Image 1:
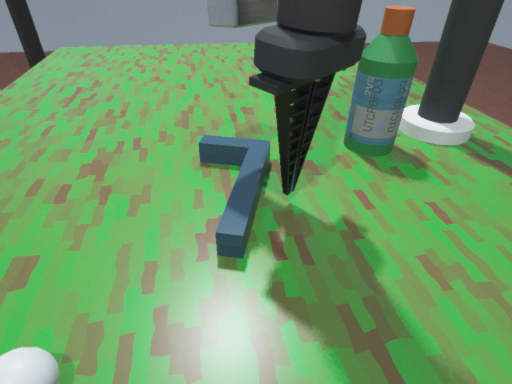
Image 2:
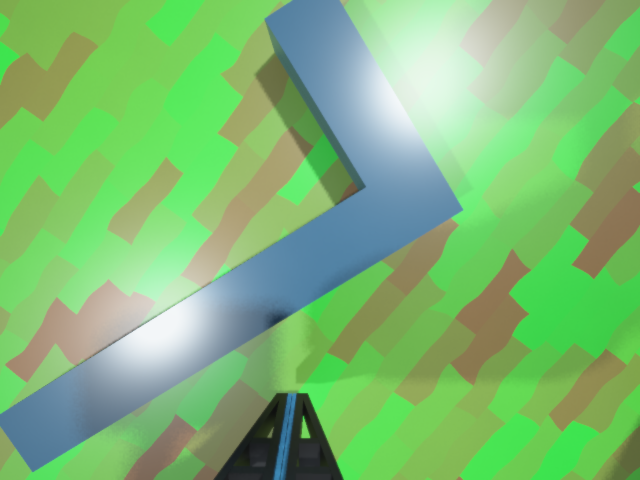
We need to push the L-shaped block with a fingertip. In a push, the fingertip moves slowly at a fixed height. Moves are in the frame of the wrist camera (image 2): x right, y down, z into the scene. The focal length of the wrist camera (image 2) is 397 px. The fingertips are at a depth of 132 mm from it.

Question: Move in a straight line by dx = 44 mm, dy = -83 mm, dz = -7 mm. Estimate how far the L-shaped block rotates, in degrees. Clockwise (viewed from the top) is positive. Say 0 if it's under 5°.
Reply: -13
